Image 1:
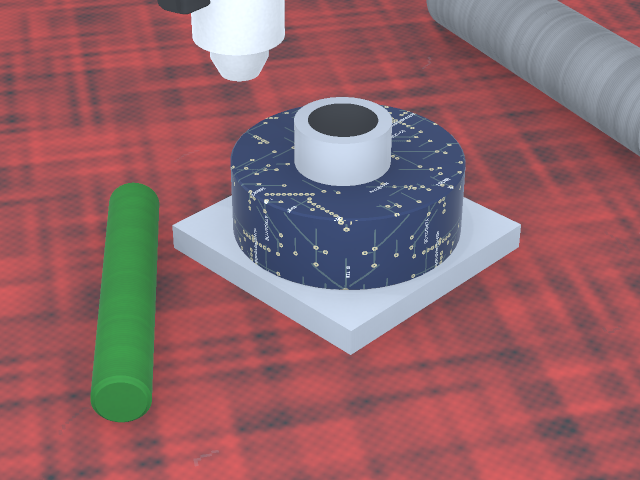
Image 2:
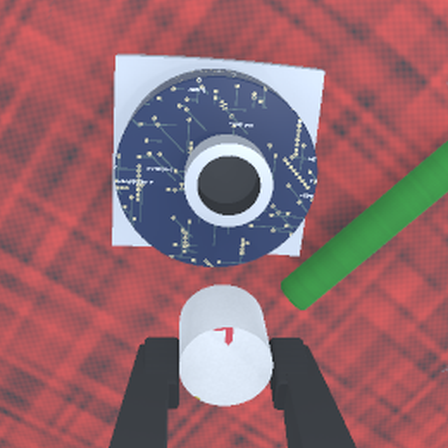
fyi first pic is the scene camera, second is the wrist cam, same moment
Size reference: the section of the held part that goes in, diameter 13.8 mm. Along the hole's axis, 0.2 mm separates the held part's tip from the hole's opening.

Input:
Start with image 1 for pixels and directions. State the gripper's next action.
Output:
Shift the held part 23.4 mm right and 23.6 mm closer to the camera. Then push it straight in.
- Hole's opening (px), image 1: (343, 119)
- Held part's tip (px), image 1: (240, 72)
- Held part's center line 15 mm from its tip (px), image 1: (237, 13)
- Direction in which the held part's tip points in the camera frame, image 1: [0.00, 0.83, 0.55]
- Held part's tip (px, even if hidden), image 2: (219, 304)
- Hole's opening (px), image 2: (228, 185)
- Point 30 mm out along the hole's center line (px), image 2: (238, 228)
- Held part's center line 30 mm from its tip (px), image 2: (225, 366)
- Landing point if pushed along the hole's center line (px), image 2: (219, 304)
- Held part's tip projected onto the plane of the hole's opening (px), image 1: (240, 73)
